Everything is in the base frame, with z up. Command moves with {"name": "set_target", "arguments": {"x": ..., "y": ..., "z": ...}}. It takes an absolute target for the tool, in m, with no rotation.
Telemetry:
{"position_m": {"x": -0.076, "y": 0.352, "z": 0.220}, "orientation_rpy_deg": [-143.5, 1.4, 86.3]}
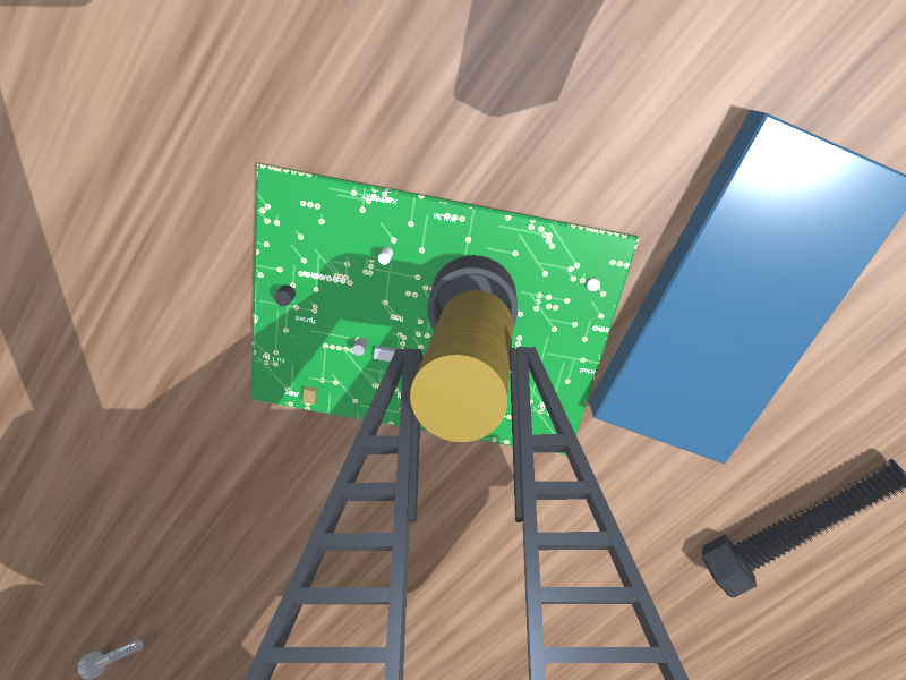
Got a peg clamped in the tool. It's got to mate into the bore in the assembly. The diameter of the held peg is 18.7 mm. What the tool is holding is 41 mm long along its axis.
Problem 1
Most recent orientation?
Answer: [-143.5, 1.4, 86.3]
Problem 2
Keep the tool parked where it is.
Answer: {"name": "set_target", "arguments": {"x": -0.076, "y": 0.352, "z": 0.220}}
